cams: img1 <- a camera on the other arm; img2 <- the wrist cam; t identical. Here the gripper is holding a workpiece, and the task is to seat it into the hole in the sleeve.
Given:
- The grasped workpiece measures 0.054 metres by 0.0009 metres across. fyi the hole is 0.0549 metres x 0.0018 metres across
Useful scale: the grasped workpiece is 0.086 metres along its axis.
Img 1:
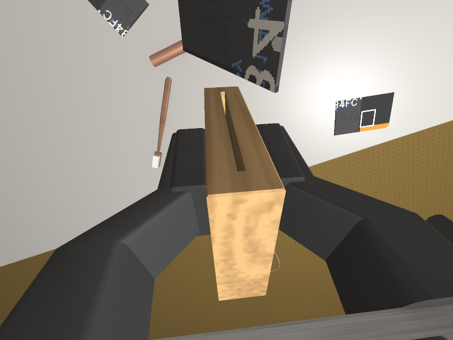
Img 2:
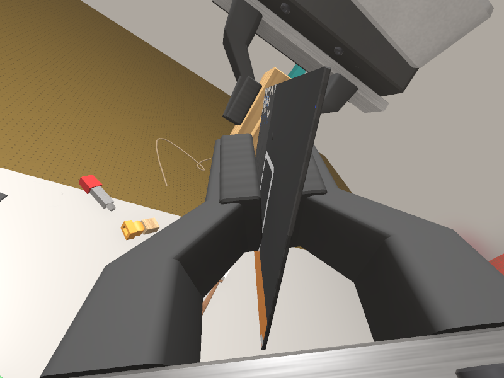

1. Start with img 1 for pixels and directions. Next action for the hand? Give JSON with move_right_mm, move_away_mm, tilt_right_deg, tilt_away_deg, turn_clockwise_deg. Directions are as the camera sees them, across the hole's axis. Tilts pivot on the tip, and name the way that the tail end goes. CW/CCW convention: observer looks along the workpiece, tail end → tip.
{"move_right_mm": 3.3, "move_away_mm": -2.3, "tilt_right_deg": -2, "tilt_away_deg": 0, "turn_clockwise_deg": 23}
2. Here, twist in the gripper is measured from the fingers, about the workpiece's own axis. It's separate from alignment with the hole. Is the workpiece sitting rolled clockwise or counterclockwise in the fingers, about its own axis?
clockwise
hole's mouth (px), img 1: [228, 118]
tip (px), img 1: [216, 65]
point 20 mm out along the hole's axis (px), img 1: [227, 47]
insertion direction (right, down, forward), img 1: [0.02, 0.79, 0.61]
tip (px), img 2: [257, 145]
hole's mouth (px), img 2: [253, 132]
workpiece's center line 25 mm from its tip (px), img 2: [261, 157]
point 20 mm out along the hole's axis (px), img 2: [256, 139]
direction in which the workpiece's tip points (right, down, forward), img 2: [-0.05, -0.36, 0.93]
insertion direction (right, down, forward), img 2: [-0.08, -0.38, 0.92]
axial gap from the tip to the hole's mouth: 0.0152 m
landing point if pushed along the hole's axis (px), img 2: [255, 139]
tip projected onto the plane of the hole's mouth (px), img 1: [218, 116]
